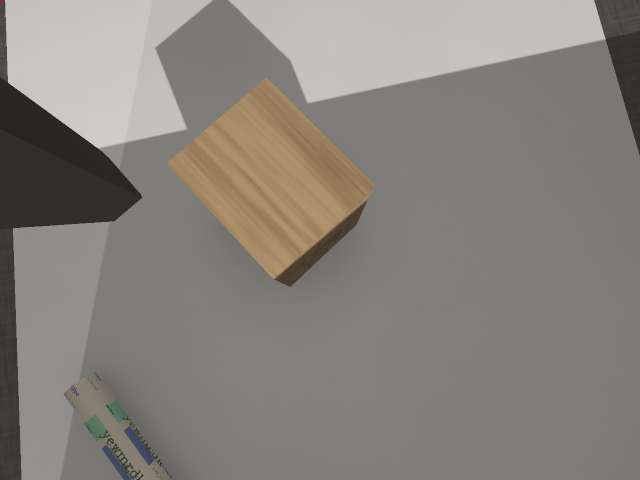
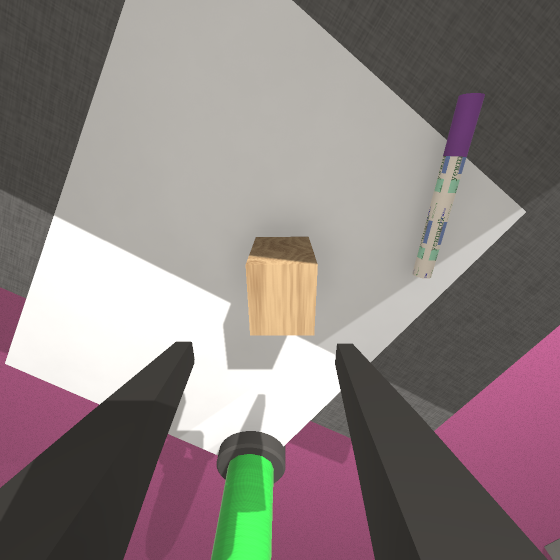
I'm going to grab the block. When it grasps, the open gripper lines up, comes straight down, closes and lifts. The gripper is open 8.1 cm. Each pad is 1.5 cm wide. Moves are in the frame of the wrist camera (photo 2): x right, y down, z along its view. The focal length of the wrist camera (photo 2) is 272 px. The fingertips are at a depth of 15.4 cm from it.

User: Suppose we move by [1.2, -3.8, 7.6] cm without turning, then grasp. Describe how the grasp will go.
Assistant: It's held firmly, and lifts cleanly.

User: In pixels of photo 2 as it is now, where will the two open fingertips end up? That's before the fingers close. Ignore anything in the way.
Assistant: [235, 282] and [331, 283]

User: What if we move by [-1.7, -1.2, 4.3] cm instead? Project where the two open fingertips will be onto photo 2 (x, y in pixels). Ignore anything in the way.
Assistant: [188, 318] and [299, 320]

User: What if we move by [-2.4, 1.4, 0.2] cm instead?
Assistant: [153, 373] and [294, 375]

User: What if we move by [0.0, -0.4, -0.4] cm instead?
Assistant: [190, 345] and [337, 347]

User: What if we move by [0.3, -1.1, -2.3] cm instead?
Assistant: [185, 341] and [352, 343]
